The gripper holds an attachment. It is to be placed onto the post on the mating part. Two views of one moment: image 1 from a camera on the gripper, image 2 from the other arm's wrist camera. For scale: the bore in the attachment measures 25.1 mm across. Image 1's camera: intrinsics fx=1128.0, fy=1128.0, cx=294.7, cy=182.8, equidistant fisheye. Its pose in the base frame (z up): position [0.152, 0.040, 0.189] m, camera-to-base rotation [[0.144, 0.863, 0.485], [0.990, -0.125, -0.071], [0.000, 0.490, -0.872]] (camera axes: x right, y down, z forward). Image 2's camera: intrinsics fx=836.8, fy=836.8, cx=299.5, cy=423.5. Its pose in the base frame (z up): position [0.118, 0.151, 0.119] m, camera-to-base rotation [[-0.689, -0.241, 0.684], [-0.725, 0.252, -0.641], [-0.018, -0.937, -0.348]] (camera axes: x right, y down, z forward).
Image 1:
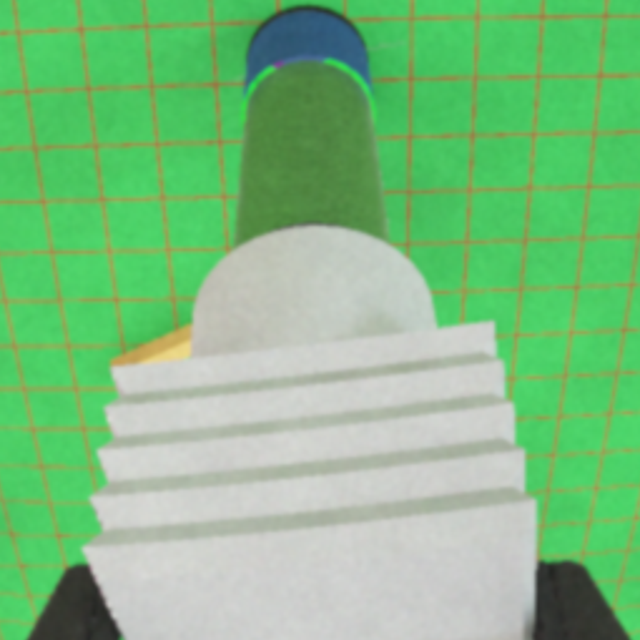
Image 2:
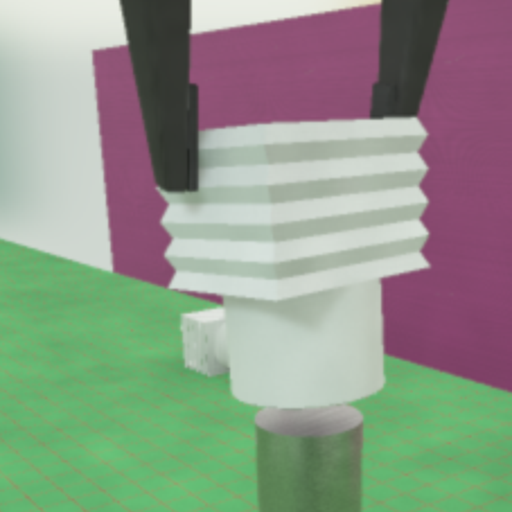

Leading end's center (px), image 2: (307, 386)
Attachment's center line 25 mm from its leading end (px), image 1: (319, 453)
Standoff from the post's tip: 7.2 mm
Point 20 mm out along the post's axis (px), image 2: (307, 329)
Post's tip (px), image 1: (312, 293)
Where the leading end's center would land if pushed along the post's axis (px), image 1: (312, 293)

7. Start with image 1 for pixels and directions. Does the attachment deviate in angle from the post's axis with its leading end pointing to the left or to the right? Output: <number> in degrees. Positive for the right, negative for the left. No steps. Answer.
-1
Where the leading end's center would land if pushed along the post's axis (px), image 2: (308, 417)
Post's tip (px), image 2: (308, 417)
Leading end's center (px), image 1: (313, 323)

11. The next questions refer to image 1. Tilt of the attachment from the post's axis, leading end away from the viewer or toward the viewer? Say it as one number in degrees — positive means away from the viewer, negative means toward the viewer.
-3

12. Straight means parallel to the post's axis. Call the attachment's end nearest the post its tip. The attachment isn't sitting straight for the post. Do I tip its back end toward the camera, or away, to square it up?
Toward
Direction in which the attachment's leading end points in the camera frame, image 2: [0.07, 0.95, 0.31]
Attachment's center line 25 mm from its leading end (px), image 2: (300, 272)
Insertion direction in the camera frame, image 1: [0.00, -0.49, 0.87]
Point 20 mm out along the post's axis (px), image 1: (314, 381)

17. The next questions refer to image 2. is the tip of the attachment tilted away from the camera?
no
